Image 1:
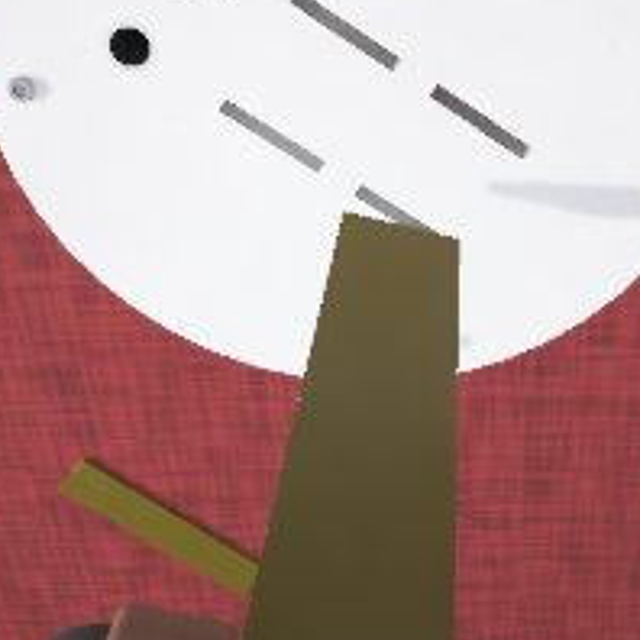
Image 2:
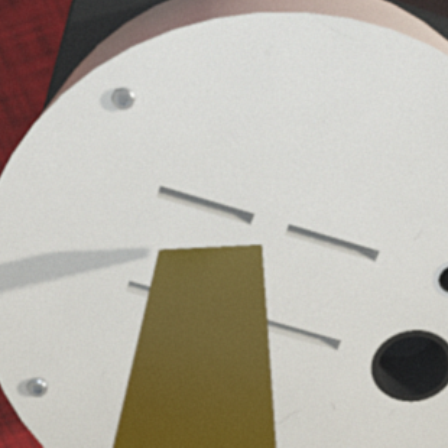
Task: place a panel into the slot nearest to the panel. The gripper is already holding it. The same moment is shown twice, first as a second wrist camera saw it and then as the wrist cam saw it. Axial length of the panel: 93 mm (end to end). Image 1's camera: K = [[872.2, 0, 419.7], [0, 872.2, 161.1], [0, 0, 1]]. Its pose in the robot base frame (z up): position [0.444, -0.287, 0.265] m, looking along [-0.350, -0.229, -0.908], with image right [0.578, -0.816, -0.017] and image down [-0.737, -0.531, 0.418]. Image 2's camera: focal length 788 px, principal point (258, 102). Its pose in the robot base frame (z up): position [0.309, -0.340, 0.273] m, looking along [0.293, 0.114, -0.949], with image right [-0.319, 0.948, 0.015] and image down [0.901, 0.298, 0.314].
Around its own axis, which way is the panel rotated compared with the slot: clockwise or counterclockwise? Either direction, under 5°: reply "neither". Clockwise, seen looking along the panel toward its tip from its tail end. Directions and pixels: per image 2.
Counterclockwise
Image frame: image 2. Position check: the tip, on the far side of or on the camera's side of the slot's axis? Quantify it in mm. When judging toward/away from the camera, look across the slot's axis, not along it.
Far side, 4 mm
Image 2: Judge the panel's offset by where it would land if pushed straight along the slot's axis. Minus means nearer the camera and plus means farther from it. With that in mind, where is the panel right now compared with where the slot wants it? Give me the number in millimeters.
+4 mm
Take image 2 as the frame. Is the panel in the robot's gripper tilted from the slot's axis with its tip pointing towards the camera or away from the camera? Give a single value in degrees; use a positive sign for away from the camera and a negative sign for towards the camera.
4
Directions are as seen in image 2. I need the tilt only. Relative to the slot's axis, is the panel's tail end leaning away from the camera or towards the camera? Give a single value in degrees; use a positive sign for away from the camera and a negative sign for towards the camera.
-4
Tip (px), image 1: (400, 229)
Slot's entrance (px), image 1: (404, 219)
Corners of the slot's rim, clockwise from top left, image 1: (361, 183), (454, 242), (445, 253), (352, 195)
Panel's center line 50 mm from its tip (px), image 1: (370, 466)
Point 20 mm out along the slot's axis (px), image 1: (399, 279)
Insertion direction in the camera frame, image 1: [0.02, -0.42, 0.91]
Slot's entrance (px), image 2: (205, 205)
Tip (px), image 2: (210, 251)
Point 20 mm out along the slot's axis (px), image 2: (200, 253)
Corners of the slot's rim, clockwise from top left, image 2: (159, 185), (255, 213), (250, 225), (156, 197)
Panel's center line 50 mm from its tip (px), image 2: (197, 414)
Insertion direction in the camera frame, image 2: [-0.01, -0.31, 0.95]
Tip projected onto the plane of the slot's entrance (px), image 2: (213, 223)
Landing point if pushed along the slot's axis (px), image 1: (402, 197)
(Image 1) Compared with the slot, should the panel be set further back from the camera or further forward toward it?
Further back
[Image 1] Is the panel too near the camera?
Yes
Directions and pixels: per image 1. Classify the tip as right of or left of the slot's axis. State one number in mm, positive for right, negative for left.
-1
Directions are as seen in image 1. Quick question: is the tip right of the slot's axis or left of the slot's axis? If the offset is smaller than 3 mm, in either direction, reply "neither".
neither
